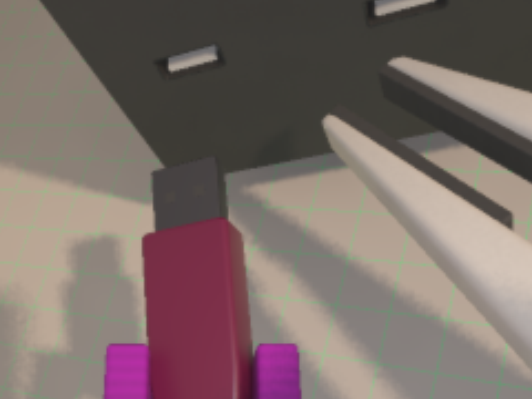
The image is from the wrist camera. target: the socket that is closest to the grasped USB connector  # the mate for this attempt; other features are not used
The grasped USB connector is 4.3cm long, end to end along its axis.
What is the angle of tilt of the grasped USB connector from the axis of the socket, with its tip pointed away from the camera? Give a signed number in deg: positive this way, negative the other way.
-8
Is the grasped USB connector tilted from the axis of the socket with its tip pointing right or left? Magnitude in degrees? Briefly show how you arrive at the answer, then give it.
Tip at (187, 168)
30 mm back along its center line: (199, 338)
If it were straight, that would be at (176, 330)
The difference has a component of 24.5 px right
At about 6.27 px/mm, that's 24.5 / 6.27 = 3.9 mm
Its back end leans asin(3.9 / 30) = 7° that way, so its tip points left
Answer: 7° left
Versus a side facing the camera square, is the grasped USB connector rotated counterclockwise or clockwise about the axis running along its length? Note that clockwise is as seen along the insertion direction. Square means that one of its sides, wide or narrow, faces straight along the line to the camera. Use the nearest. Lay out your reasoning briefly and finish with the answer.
Across its tip, its midline runs from (156, 176) to (220, 159)
Square to the camera, that would run from (152, 170) to (222, 165)
So it's rolled about 21° counterclockwise
Answer: counterclockwise
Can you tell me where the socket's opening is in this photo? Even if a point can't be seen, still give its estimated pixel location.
(190, 62)
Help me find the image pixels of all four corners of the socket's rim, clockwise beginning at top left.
(154, 61), (216, 44), (225, 64), (165, 79)
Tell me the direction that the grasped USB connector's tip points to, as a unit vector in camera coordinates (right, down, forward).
[-0.07, -0.98, 0.20]
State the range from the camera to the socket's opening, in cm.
13.2 cm
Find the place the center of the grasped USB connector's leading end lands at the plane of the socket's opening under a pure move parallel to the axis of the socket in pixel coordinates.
(195, 56)
